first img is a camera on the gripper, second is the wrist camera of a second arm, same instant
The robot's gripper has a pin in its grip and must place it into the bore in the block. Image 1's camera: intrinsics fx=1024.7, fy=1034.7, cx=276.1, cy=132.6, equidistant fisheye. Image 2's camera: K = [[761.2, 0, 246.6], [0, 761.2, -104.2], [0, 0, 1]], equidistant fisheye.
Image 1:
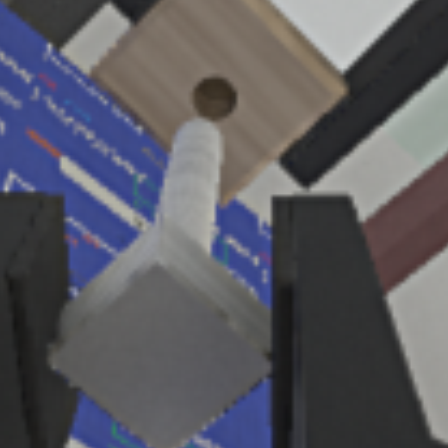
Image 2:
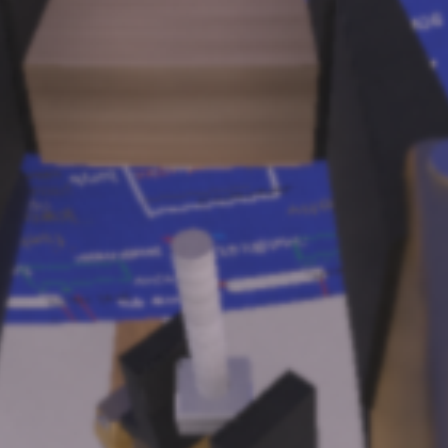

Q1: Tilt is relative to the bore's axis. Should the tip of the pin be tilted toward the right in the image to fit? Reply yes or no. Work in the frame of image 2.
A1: yes

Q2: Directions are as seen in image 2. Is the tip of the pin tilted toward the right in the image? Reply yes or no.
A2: no

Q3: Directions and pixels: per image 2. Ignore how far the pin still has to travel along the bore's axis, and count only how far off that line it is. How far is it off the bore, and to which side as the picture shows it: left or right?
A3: 1 mm to the left

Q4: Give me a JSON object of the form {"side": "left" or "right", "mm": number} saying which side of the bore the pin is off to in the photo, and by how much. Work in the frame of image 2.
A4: {"side": "left", "mm": 1}

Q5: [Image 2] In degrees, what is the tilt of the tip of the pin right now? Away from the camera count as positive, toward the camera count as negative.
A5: -2°
